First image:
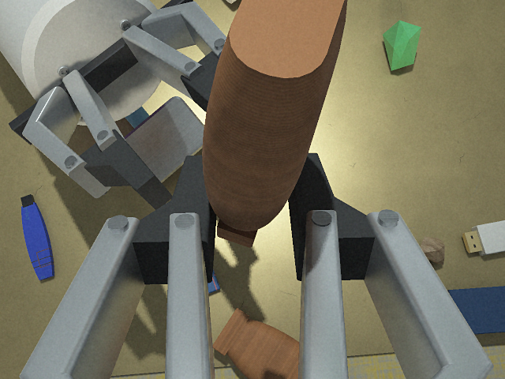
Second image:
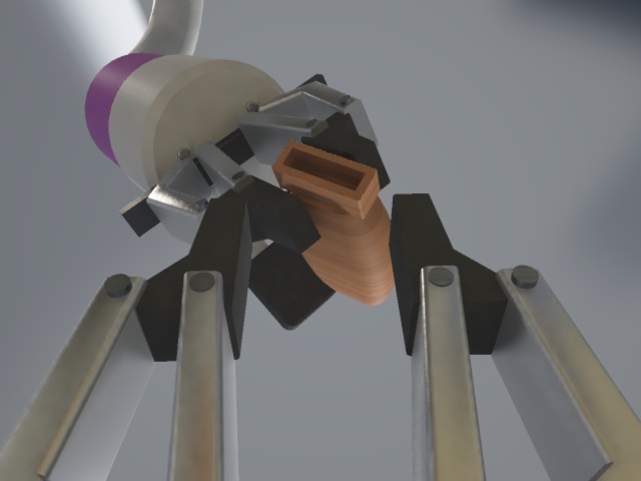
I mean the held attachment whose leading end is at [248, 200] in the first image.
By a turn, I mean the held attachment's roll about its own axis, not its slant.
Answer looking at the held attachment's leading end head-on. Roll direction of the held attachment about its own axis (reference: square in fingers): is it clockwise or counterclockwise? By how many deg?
counterclockwise, 19 deg
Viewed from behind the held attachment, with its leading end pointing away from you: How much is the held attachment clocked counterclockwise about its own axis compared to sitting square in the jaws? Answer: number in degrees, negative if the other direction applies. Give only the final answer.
-19
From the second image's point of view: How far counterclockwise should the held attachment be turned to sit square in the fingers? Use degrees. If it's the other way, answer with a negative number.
-19
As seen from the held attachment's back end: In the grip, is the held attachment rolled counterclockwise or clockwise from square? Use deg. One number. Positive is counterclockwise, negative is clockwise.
-19
